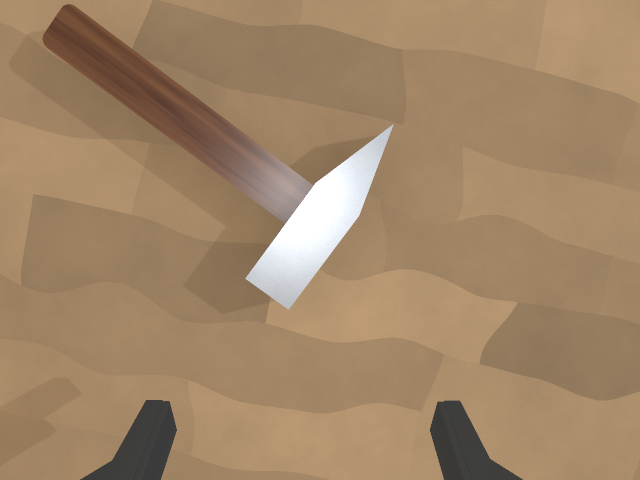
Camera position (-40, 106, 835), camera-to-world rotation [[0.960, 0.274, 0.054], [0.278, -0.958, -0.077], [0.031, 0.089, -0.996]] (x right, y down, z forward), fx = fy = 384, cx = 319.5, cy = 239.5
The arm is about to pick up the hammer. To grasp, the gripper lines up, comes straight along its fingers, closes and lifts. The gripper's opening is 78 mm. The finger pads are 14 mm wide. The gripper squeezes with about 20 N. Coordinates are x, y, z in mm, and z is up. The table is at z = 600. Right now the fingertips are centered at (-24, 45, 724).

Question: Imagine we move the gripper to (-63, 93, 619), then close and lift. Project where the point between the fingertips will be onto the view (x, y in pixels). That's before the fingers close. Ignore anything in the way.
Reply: (263, 215)

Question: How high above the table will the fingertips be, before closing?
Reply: 19 mm

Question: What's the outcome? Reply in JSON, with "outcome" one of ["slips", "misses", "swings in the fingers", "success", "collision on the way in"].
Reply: {"outcome": "collision on the way in"}

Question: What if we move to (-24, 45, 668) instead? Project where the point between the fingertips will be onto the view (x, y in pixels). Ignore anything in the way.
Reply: (305, 347)

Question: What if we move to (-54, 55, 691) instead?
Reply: (235, 323)

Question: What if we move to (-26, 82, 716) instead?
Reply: (330, 289)

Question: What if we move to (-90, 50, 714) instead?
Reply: (107, 330)
